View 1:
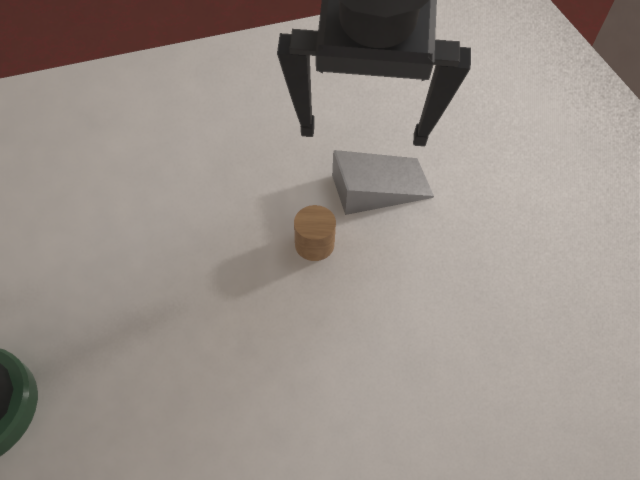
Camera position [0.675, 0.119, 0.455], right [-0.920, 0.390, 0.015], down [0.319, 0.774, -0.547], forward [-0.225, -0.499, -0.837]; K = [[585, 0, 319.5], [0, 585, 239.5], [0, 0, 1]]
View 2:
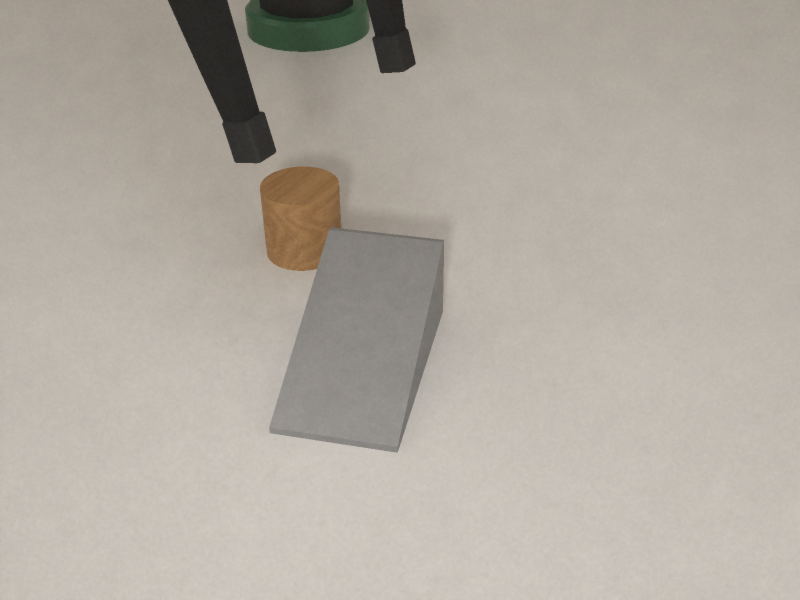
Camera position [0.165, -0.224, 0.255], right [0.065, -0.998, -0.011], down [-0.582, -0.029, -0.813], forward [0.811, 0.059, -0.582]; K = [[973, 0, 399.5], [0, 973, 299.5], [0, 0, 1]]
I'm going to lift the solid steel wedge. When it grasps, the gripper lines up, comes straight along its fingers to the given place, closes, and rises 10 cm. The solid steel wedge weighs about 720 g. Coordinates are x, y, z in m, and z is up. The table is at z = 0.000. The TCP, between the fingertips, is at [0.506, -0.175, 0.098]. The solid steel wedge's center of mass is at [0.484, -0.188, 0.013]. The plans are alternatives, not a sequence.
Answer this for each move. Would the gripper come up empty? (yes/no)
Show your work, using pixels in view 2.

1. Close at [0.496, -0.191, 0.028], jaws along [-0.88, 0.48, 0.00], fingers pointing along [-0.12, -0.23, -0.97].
Open fingertips: [318, 329] and [428, 233]
Their height above the table: 0.028 m
Way in: clear.
The fingers overlap it by 0.011 m from their tips.
They meet a corner or a slope.
That's too steep for friction to hold.
Answer: yes

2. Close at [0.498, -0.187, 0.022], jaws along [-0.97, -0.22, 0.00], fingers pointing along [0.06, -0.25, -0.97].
Open fingertips: [355, 235] and [381, 345]
Their height above the table: 0.022 m
Way in: clear.
The fingers overlap it by 0.017 m from their tips.
They meet a corner or a slope.
That's too steep for friction to hold.
Answer: yes
